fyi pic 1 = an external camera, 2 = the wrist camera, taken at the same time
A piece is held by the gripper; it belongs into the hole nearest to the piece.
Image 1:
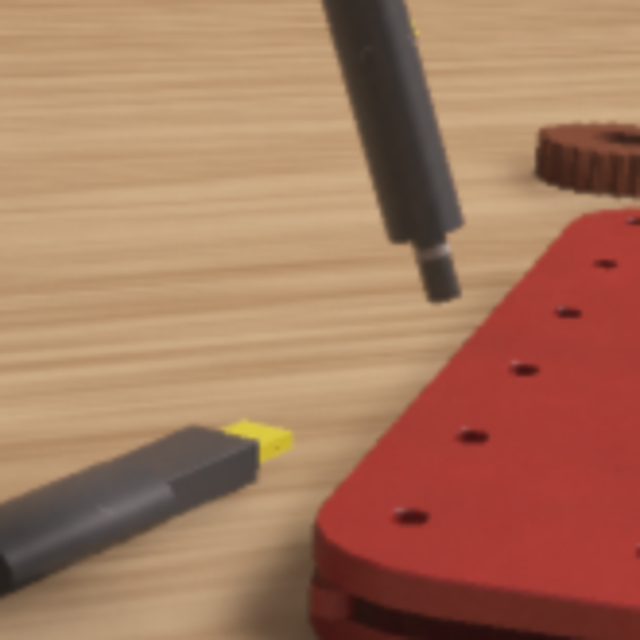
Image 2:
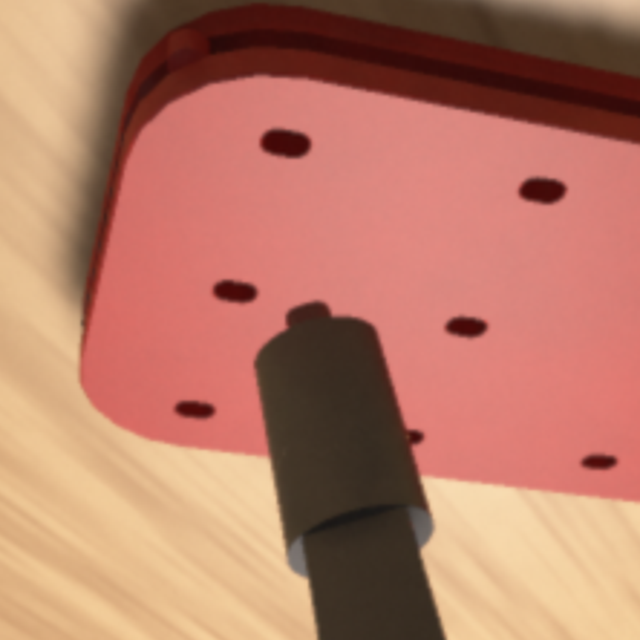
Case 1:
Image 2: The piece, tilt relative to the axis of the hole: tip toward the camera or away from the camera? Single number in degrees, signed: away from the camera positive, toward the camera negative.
19.6
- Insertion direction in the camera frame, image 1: [-0.06, 0.90, 0.44]
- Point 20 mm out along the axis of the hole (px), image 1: (421, 345)
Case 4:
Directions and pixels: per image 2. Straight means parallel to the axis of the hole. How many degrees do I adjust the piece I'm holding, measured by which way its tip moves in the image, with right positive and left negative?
5.5°
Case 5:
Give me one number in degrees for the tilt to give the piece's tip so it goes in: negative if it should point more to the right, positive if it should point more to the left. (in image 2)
-5.5°
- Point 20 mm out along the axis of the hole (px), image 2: (289, 269)
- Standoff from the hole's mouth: 25 mm
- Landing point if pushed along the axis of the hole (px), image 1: (428, 512)
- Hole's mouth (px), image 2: (285, 143)
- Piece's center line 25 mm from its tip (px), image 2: (337, 443)
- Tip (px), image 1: (444, 299)
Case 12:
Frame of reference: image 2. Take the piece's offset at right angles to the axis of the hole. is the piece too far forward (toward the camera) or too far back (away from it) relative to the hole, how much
too far back, 2 mm
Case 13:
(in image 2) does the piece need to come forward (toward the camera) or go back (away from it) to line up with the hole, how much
forward, 2 mm
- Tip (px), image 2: (308, 315)
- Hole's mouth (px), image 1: (409, 517)
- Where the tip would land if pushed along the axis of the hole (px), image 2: (301, 156)
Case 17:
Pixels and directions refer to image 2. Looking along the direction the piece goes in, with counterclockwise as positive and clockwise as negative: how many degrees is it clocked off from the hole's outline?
28.9°
